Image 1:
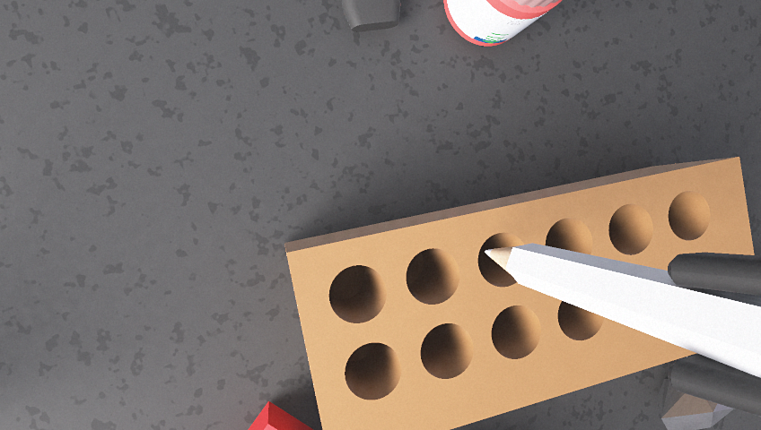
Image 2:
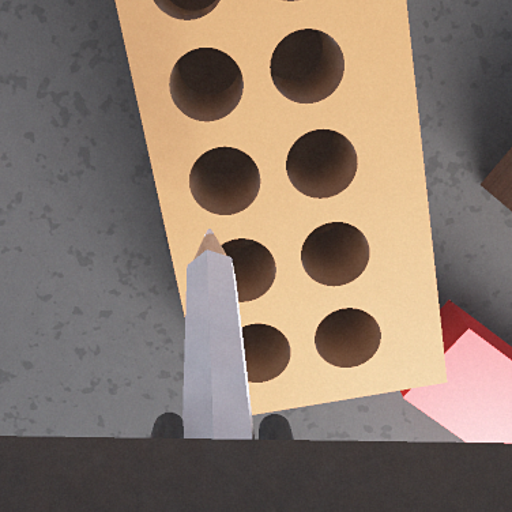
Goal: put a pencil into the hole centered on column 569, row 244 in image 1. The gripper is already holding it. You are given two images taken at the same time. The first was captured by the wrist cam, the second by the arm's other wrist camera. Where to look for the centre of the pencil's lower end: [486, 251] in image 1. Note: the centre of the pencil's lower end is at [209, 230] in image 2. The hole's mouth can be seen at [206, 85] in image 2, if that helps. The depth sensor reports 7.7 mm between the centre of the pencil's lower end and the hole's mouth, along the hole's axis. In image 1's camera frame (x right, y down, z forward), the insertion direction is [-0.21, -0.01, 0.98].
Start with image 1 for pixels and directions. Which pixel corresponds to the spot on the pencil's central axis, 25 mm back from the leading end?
[532, 265]

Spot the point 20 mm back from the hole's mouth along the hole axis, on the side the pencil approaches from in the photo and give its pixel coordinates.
[615, 249]

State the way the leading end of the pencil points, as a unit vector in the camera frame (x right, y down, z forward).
[-0.19, -0.05, 0.98]

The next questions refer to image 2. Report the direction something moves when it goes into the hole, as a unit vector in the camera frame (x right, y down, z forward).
[-0.02, -0.29, 0.96]

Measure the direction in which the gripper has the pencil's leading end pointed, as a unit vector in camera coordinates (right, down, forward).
[-0.05, -0.31, 0.95]

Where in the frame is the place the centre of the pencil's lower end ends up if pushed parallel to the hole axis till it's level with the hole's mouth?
[210, 218]

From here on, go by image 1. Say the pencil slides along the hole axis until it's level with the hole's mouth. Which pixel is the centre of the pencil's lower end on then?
[475, 249]

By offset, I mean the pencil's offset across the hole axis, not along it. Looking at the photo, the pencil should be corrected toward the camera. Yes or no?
No

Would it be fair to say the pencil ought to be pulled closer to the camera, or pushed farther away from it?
pushed

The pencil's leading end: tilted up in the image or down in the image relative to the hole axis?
up

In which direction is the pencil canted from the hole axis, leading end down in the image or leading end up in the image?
up

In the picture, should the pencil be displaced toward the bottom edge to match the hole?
No

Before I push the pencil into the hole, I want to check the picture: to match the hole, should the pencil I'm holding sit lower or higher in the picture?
higher

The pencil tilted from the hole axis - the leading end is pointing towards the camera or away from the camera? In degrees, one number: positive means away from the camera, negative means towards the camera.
1
